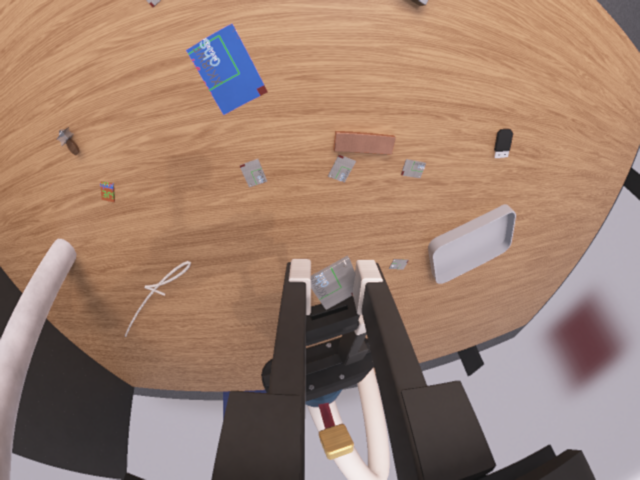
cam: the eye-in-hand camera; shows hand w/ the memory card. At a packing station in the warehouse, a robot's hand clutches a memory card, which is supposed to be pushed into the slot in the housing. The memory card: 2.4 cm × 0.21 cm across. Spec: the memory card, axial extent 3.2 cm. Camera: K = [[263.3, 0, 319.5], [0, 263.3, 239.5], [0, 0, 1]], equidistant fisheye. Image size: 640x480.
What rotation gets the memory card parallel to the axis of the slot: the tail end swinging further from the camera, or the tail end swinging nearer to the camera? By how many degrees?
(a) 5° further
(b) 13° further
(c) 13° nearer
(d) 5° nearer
a
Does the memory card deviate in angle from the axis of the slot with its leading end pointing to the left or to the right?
Right
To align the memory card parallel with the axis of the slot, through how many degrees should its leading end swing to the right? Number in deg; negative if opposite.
-20
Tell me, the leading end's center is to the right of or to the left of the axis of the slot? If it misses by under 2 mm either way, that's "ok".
Right
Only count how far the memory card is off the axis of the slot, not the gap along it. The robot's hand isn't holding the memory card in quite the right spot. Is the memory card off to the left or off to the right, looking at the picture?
It's off to the right.
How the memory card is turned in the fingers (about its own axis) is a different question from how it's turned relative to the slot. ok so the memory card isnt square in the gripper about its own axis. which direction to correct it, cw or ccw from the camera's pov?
cw
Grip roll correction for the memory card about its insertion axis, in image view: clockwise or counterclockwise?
clockwise
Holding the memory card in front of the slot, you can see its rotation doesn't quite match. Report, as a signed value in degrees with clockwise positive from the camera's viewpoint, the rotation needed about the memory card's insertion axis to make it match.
+3 degrees
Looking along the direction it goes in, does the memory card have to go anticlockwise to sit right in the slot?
No
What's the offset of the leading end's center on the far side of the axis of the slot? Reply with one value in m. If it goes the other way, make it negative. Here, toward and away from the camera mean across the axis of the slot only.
0.0027
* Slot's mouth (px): [329, 312]
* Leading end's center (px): [343, 298]
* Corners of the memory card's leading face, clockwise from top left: [324, 307], [360, 287], [362, 289], [326, 309]
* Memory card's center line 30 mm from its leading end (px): [328, 270]
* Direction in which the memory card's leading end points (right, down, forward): [0.32, 0.64, 0.70]
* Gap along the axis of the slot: 0.0154 m
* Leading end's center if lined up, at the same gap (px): [331, 300]
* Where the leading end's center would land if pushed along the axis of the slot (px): [340, 310]
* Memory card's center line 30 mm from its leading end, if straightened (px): [350, 268]
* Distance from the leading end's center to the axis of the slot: 0.0071 m
